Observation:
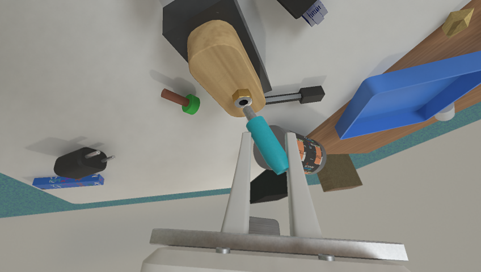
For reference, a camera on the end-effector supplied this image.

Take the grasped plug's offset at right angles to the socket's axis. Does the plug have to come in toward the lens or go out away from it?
out
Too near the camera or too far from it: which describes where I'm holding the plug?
Too near the camera.
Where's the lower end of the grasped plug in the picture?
x=246, y=107
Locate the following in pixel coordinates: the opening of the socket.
x=243, y=102
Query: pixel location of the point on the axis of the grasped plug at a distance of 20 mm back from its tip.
x=262, y=135
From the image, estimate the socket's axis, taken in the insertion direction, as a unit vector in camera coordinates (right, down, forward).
[-0.17, -0.88, 0.45]
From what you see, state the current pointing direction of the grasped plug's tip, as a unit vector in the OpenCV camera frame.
[-0.42, -0.80, 0.42]
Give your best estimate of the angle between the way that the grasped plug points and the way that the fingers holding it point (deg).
28
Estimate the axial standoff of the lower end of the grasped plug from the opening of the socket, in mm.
8
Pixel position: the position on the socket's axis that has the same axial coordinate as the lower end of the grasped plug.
x=245, y=113
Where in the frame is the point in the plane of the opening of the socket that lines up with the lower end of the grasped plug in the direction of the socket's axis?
x=243, y=96
